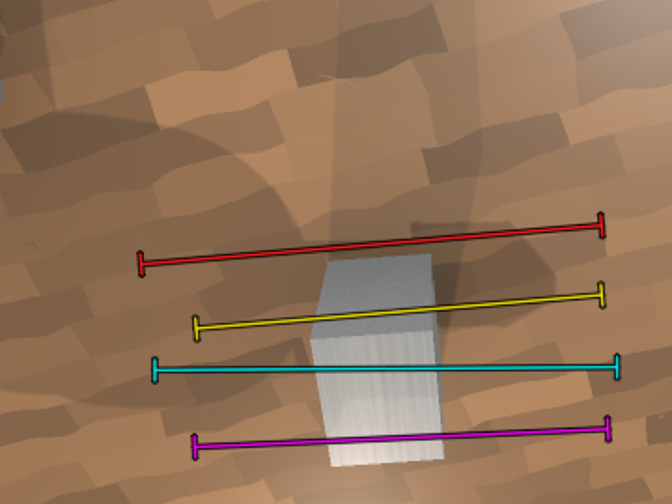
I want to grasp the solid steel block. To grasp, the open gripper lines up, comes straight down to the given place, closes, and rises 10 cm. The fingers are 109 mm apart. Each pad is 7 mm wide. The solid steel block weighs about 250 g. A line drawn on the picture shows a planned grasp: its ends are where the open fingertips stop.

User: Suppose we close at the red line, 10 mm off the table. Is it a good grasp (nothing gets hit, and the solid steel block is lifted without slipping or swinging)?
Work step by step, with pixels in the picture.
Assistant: Open fingertips: (141, 264) and (601, 225)
Way in: clear.
Between the pads: nothing. They close 5 mm to the side of it.
Answer: No
